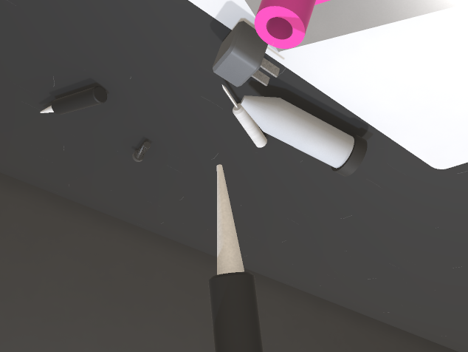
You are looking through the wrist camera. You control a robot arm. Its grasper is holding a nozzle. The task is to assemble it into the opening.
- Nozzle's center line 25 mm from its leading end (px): (227, 237)
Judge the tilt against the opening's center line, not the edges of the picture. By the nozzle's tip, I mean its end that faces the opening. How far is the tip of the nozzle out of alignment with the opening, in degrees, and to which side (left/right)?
24 degrees, left
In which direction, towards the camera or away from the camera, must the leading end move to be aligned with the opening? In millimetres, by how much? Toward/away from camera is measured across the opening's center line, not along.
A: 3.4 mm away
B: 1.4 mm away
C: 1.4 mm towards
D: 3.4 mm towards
C
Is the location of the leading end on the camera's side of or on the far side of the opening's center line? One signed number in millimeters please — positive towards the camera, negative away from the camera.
-1.4
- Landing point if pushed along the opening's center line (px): (268, 27)
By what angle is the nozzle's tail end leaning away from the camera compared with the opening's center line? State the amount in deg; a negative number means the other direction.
1
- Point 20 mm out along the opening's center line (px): (264, 71)
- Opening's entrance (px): (279, 28)
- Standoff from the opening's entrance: 60.2 mm
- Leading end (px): (219, 165)
